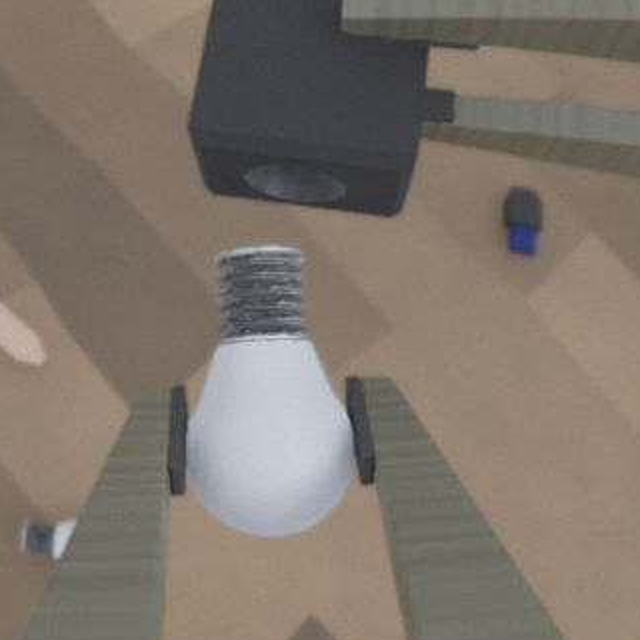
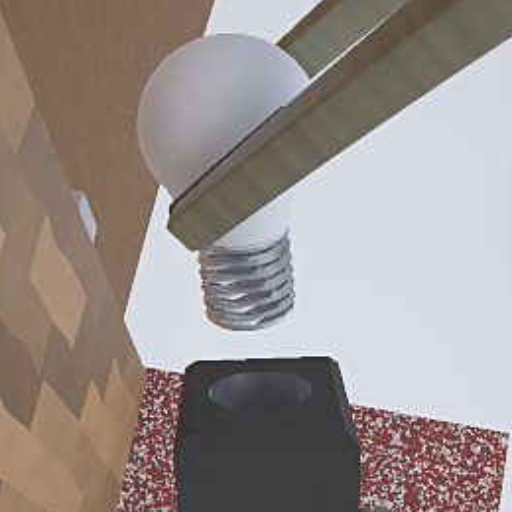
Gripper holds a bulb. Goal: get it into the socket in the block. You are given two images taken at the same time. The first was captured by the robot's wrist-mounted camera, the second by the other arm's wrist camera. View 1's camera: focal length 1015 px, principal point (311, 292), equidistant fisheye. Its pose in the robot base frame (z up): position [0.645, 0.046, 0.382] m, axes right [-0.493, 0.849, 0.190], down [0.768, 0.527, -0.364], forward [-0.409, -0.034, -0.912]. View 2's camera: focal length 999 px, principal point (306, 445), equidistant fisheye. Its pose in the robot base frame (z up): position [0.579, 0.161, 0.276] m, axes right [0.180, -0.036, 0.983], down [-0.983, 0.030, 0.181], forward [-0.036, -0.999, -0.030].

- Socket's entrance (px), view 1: (295, 184)
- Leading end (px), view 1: (259, 254)
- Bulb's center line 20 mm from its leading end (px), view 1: (267, 408)
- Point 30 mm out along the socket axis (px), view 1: (262, 410)
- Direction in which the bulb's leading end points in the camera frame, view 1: [-0.06, -0.99, 0.16]
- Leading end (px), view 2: (251, 309)
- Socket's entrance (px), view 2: (260, 390)
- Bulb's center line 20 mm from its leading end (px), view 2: (233, 165)
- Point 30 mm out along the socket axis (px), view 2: (252, 159)
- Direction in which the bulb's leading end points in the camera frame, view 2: [0.08, 0.80, 0.60]
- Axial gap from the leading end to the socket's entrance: 10 mm
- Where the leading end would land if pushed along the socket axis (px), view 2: (253, 380)
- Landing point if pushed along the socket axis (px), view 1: (270, 183)

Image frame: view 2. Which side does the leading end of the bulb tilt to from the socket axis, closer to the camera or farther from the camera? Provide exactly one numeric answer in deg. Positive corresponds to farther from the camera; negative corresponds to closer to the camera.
11

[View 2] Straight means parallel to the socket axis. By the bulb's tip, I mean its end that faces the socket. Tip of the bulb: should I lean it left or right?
Left.

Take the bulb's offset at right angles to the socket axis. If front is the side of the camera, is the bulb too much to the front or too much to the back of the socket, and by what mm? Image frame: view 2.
Too much to the back, 3 mm.

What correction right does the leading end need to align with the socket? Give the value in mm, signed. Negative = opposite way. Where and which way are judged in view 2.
1

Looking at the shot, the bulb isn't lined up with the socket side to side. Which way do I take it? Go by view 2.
Right
